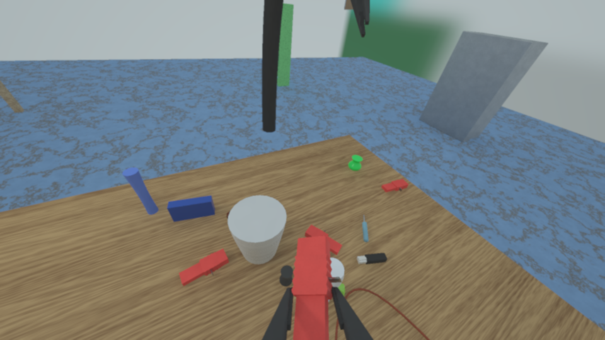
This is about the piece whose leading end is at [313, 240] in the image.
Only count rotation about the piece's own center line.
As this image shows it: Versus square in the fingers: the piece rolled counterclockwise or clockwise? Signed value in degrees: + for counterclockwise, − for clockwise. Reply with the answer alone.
+19
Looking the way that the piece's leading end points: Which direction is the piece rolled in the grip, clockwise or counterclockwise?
counterclockwise
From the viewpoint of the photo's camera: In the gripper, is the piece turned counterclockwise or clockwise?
counterclockwise
